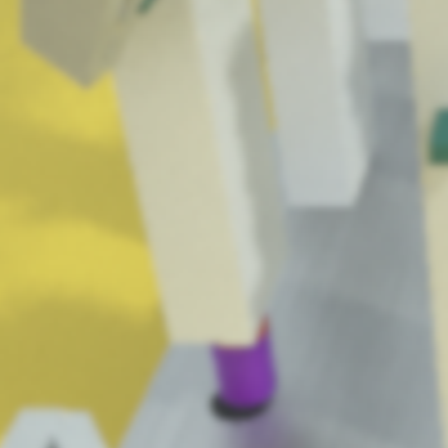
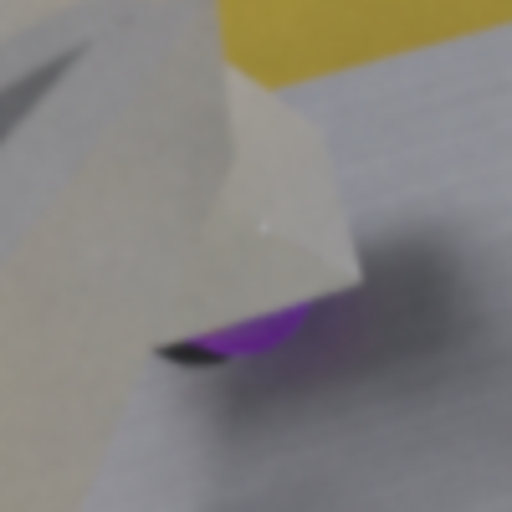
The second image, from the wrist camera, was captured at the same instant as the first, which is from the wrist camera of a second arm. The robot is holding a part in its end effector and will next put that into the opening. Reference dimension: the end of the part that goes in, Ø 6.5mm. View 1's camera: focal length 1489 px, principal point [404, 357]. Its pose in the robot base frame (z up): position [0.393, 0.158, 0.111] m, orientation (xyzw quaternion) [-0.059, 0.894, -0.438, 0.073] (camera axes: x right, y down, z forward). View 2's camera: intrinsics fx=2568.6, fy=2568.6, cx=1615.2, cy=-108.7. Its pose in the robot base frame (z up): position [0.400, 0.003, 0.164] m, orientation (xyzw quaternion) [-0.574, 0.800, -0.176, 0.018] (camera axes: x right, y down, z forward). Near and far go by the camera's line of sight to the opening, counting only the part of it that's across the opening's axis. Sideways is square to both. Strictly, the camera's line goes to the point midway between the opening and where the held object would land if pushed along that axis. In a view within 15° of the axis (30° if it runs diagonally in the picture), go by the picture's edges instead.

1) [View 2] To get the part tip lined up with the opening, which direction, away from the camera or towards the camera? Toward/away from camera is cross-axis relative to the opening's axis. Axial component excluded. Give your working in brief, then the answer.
View 2: tip at [249, 296], opening at [204, 304]
View 1: tip at [248, 387], opening at [240, 401]
Let g be the gap along the axis, d the offset away from view 2's camera, and s the offset downward in view 2
s ≈ -1.3 mm
In view 2 it looks -1.7 mm out along the axis: 0.35 g + 0.94 d + 0.01 s = -1.7
In view 1 it looks 1.3 mm out along the axis: 0.79 g - 0.26 d - 0.56 s = 1.3
Solving: g = 0.1 mm, d = -1.8 mm
Answer: away
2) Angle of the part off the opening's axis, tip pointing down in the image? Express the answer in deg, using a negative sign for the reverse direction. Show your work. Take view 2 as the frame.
Tip at [249, 296]
10 mm back along its center line: [184, 265]
If it were straight, that would be at [184, 265]
The difference has a component of 0.0 px up in the image
At about 21.37 px/mm, that's 0.0 / 21.37 = 0.0 mm
Its rear end leans asin(0.0 / 10) = 0° that way
Answer: 0
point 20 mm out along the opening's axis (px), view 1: [210, 241]
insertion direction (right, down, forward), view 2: [-0.17, 0.30, 0.94]
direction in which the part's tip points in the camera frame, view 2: [-0.17, 0.30, 0.94]
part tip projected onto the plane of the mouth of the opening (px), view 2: [250, 296]
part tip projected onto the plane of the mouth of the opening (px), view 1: [248, 388]
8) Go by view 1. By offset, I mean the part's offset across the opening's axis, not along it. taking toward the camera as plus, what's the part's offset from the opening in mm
-2.0 mm
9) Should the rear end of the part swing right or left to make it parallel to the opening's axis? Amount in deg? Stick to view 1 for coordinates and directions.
0 deg
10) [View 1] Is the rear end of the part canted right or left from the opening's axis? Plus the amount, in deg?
0 deg
